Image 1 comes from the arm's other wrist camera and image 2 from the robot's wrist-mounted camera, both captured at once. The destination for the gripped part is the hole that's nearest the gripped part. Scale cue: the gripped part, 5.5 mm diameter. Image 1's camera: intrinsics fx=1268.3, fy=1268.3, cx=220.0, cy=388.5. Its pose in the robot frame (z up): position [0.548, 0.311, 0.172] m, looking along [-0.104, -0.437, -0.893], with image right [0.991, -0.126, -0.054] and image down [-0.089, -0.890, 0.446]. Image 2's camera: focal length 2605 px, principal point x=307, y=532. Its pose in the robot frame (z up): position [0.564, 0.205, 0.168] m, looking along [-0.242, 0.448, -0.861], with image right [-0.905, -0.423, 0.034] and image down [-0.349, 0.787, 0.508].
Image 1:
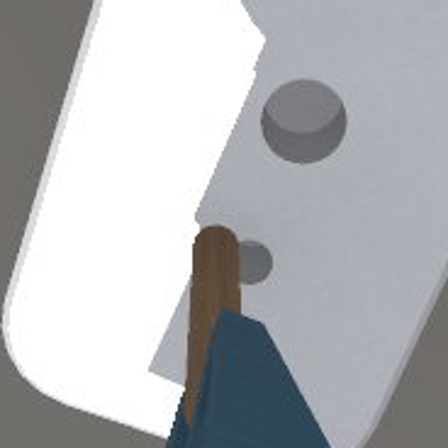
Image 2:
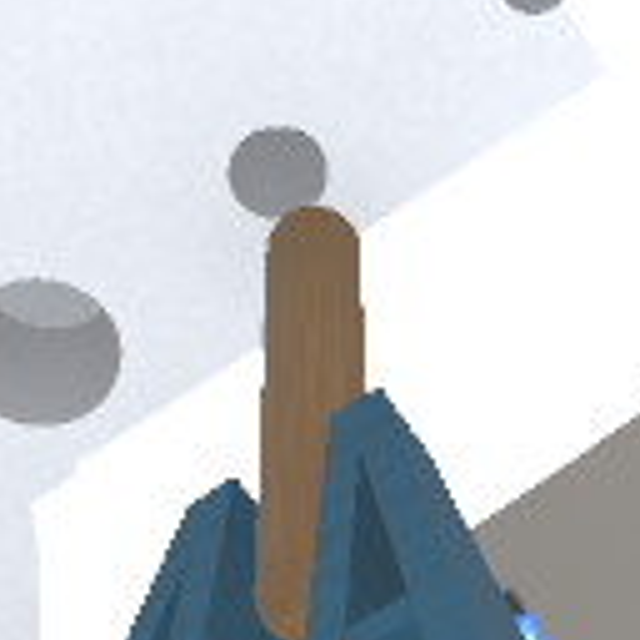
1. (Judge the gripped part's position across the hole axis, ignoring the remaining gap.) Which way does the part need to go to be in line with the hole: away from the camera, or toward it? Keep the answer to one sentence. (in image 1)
It needs to go away from the camera.

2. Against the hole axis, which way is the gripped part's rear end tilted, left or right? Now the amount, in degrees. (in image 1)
Right, 3°

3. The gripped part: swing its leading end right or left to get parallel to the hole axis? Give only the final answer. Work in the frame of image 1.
Right
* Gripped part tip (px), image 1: x=215, y=246
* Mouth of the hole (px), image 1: x=249, y=262
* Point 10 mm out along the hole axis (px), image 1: x=246, y=293
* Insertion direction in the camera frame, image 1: [0.05, -0.45, 0.89]
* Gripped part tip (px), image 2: x=313, y=250
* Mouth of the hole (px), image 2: x=278, y=173
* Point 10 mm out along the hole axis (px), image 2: x=282, y=245
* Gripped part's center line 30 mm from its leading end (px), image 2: x=315, y=486
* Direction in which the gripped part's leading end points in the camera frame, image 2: [0.00, -0.47, 0.88]
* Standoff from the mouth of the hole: 1.6 mm
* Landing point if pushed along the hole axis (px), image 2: x=312, y=239
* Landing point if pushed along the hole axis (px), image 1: x=216, y=242
